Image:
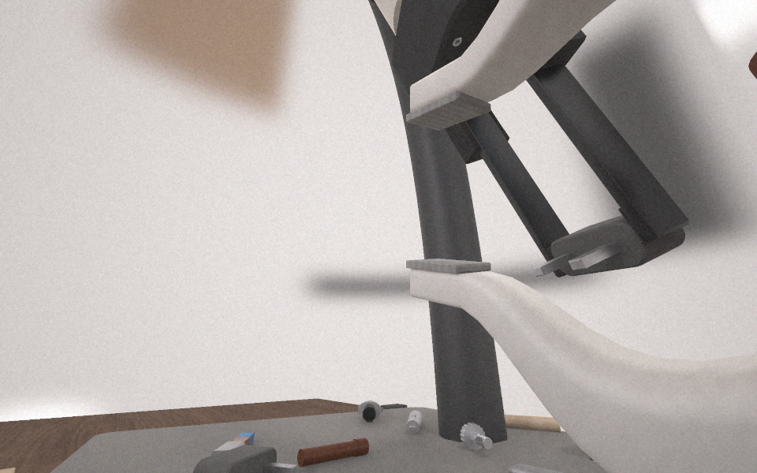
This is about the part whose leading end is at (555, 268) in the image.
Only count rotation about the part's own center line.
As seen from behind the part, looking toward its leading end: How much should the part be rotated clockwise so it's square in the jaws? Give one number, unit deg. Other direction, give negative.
9

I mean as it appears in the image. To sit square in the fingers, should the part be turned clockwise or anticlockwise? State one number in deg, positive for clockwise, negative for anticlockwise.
-9

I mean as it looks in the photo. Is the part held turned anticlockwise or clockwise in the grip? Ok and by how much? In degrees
clockwise, 9°

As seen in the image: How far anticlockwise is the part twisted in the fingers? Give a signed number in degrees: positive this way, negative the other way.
-9
